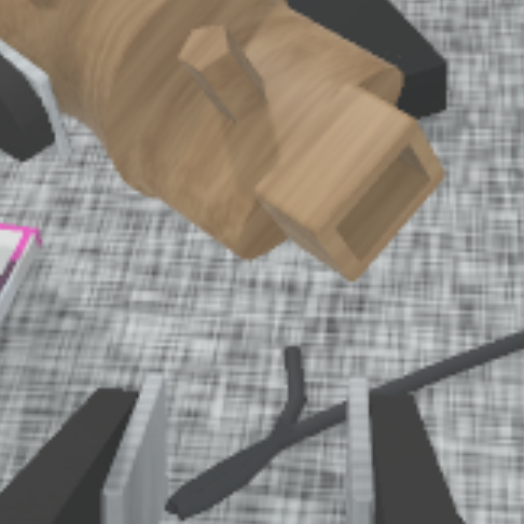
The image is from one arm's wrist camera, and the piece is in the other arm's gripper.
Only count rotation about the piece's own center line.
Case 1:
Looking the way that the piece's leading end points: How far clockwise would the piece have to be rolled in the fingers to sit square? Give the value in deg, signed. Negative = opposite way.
-19
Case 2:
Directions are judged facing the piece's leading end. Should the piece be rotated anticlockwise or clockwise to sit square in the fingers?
clockwise
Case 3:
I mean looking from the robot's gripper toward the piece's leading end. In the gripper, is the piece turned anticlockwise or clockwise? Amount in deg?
clockwise, 19°
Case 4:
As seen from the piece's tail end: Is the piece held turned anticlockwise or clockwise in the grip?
clockwise
